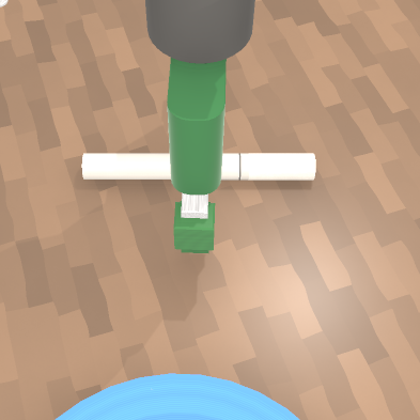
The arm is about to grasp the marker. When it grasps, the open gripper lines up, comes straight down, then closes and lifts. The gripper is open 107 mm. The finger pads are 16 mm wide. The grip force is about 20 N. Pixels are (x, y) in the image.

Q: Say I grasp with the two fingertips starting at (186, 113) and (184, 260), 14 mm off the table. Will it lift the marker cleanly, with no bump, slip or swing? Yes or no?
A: No
